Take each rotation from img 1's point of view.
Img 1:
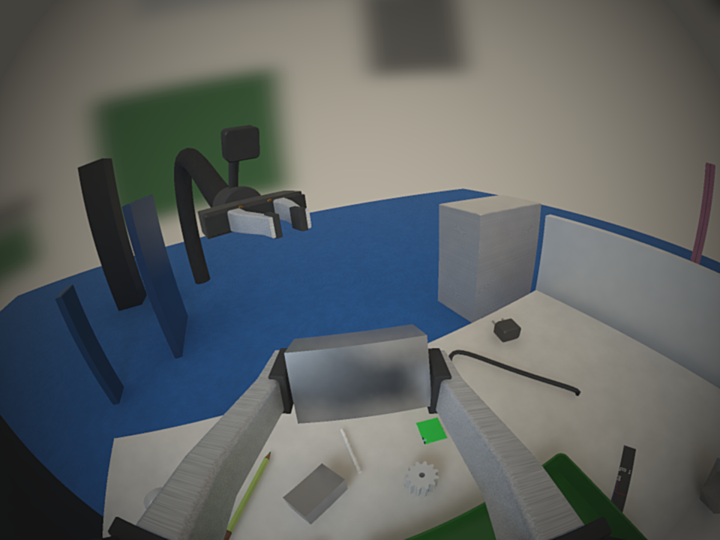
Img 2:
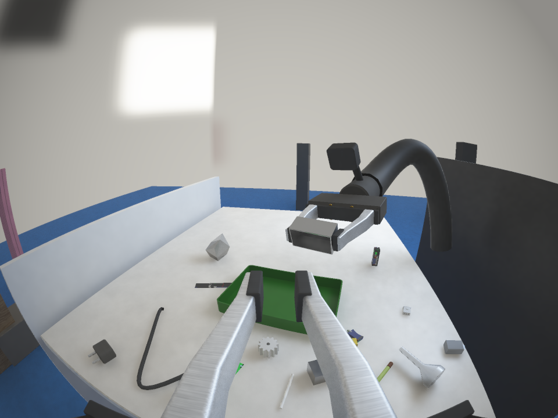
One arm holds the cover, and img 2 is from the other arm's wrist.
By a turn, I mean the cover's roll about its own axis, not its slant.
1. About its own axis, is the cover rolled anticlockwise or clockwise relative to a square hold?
Anticlockwise
